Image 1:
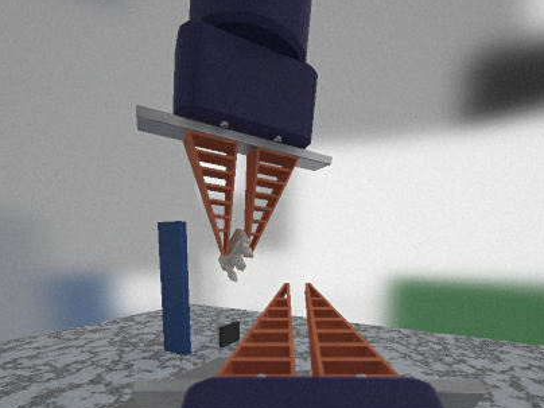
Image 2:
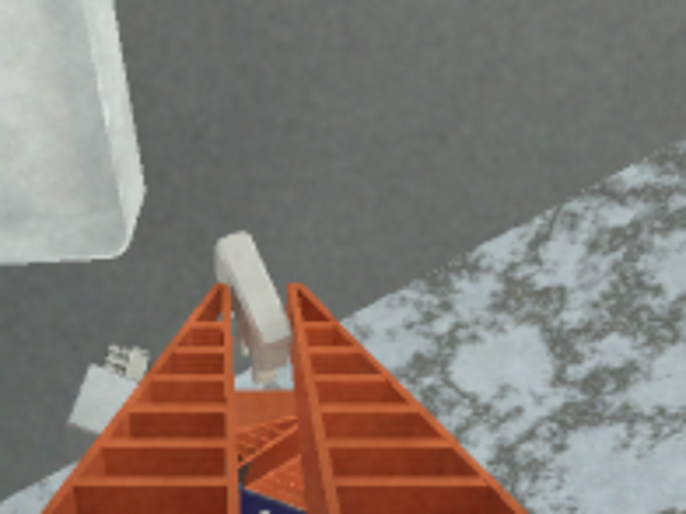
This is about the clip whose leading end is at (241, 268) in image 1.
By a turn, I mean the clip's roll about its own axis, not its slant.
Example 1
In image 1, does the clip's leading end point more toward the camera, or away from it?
Toward
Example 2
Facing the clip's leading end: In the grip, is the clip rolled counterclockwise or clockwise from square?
Clockwise
